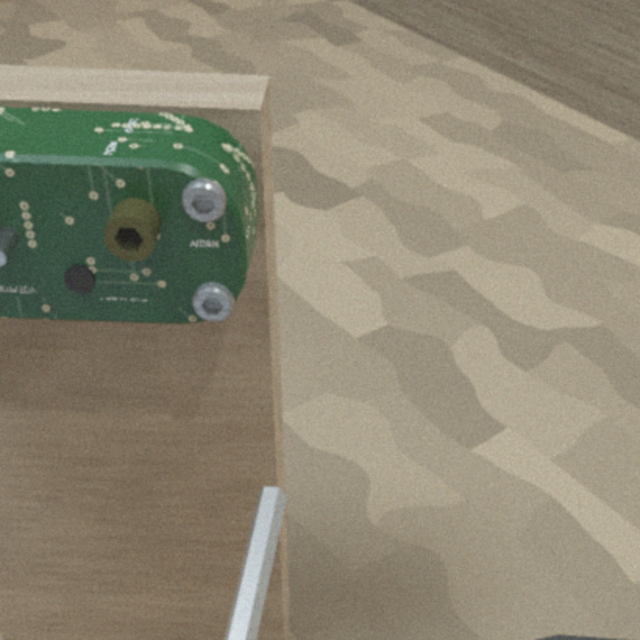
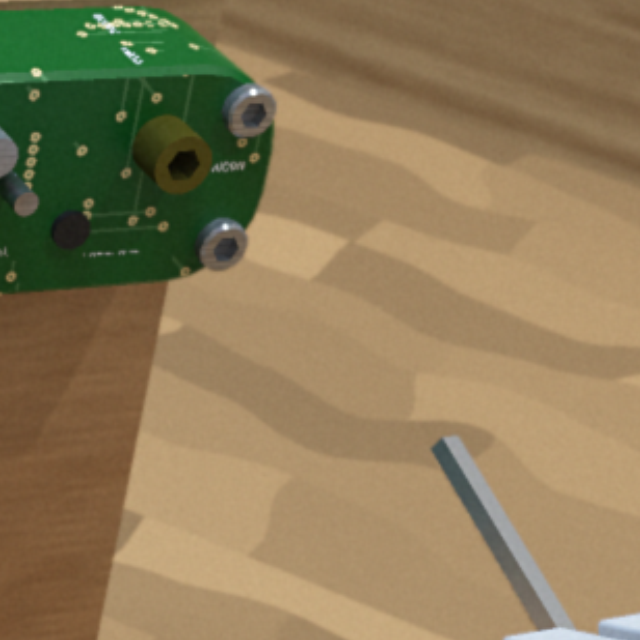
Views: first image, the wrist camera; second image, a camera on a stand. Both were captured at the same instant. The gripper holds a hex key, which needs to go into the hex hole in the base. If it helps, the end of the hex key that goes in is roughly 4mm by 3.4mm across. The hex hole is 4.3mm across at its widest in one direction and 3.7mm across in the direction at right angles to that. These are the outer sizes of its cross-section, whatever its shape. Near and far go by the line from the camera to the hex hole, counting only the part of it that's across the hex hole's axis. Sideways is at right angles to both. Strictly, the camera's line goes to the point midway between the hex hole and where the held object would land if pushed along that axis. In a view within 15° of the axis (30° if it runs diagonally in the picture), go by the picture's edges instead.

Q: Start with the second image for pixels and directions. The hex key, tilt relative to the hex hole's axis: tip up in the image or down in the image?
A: Up
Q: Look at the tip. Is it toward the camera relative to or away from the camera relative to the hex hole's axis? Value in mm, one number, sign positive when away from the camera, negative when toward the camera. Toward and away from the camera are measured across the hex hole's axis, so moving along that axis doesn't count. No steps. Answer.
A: 32.1
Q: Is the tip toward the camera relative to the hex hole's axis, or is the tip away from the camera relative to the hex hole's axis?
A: Away
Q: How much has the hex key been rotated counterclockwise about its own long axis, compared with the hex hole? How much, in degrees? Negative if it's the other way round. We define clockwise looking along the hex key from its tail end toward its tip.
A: 2
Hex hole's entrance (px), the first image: (128, 239)
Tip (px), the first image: (273, 493)
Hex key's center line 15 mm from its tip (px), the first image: (251, 587)
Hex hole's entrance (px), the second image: (183, 165)
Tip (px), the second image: (445, 446)
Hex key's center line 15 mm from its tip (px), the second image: (500, 538)
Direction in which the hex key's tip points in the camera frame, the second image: [-0.26, -0.60, 0.76]
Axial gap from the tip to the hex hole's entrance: 28.8 mm
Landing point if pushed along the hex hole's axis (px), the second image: (317, 324)
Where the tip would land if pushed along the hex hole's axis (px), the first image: (290, 369)
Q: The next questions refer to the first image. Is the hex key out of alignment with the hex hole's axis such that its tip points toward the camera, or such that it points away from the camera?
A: Toward
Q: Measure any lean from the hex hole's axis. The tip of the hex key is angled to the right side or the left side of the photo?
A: It is angled to the right side.
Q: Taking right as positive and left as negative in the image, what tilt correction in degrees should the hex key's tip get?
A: -2°
